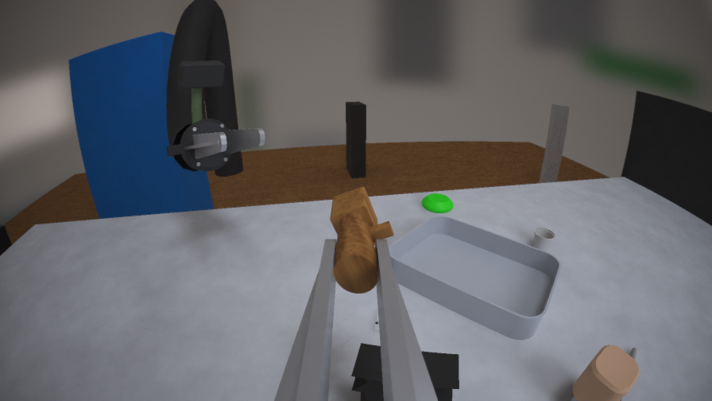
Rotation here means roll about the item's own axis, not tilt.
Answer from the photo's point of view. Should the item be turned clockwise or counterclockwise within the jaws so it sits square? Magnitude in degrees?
21° clockwise

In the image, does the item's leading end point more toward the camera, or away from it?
away

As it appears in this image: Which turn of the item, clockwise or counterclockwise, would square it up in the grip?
clockwise

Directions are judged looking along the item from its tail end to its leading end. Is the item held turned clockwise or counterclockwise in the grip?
counterclockwise

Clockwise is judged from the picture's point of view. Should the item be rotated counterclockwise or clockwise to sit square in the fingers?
clockwise
